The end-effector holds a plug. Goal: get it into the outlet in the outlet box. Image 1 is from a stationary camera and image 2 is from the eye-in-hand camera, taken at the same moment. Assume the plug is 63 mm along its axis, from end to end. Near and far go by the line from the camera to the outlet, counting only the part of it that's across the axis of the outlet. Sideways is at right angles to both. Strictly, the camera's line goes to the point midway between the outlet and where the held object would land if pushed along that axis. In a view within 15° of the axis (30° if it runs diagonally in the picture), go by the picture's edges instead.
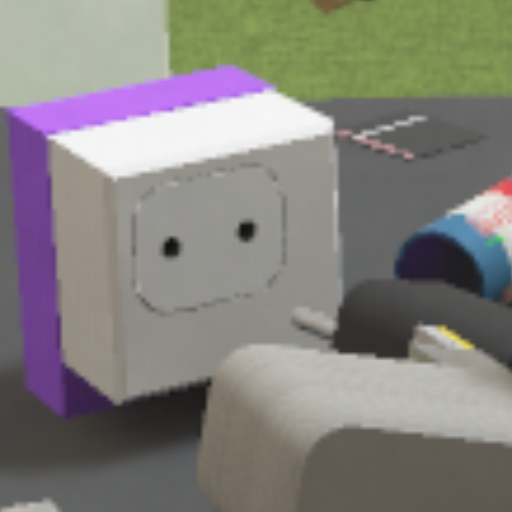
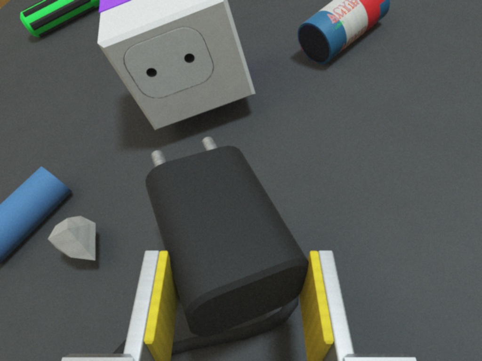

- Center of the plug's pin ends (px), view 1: (332, 316)
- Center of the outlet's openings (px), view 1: (209, 239)
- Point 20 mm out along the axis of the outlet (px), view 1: (252, 266)
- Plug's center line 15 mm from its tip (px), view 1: (381, 336)
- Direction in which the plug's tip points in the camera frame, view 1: [-0.59, -0.08, 0.80]
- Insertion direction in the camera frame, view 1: [-0.42, -0.10, 0.90]
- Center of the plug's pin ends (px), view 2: (182, 147)
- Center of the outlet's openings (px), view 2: (170, 65)
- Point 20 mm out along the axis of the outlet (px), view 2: (174, 90)
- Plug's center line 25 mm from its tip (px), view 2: (203, 195)
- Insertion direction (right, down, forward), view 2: [-0.20, -0.75, 0.63]
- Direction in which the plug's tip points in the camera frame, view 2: [-0.38, -0.68, 0.63]
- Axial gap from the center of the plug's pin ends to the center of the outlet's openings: 55 mm
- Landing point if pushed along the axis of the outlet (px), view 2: (170, 65)
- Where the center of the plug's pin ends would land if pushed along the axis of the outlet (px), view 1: (209, 239)
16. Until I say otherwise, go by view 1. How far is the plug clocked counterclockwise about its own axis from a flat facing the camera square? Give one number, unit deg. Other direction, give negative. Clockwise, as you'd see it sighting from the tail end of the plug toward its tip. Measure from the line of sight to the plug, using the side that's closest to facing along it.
16
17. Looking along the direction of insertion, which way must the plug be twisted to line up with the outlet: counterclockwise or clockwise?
counterclockwise
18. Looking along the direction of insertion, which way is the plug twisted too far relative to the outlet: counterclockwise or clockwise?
clockwise
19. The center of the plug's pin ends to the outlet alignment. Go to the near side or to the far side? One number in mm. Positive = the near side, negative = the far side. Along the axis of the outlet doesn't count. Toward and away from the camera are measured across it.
0
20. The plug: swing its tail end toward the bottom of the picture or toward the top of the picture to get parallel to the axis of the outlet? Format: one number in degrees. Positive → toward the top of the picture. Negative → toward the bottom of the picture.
-7
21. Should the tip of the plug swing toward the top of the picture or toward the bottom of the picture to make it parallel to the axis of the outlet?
Up
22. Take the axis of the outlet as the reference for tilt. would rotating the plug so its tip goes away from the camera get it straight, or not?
yes
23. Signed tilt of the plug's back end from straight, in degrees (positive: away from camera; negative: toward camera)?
+9°
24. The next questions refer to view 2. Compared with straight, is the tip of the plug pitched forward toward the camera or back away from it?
The tip is pitched back away from the camera.
